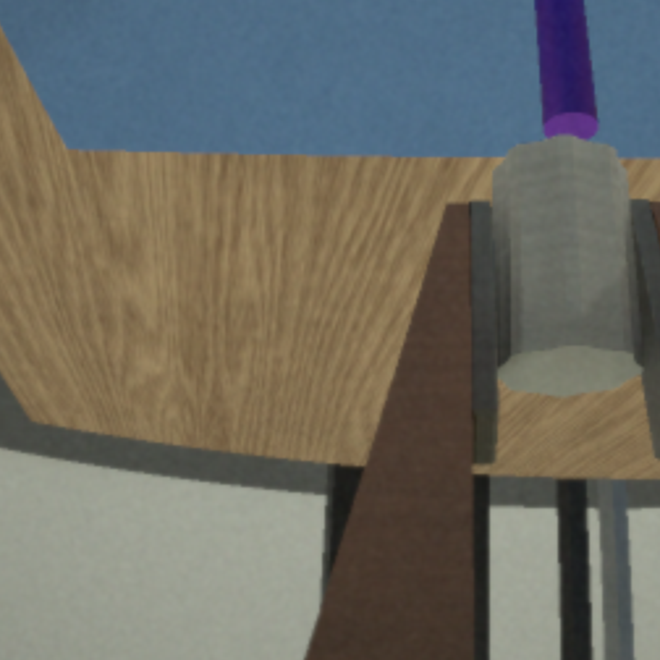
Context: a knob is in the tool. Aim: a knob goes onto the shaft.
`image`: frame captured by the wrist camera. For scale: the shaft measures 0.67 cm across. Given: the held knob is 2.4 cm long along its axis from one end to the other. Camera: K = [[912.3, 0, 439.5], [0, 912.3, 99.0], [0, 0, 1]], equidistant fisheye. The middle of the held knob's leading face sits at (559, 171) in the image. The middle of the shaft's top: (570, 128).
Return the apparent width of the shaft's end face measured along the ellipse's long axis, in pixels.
55

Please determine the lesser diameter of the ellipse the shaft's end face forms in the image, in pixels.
32

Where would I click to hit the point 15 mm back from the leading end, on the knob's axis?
(565, 294)

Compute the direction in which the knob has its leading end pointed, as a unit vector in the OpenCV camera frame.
[0.03, -0.80, 0.60]

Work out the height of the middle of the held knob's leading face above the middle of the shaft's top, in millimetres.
8.7

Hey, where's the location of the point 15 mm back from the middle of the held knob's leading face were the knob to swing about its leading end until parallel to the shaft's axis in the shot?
(567, 294)

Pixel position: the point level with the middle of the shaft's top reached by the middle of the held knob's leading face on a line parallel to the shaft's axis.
(554, 108)

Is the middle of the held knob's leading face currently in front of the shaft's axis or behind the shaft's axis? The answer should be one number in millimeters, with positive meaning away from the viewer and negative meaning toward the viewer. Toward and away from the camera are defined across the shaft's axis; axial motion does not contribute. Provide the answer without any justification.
-4.4

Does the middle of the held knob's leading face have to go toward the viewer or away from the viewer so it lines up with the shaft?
away

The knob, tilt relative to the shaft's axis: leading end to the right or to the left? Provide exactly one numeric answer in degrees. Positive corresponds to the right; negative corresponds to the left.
1

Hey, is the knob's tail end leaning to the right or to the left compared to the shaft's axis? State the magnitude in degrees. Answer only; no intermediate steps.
1° left

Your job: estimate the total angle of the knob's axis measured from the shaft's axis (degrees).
1
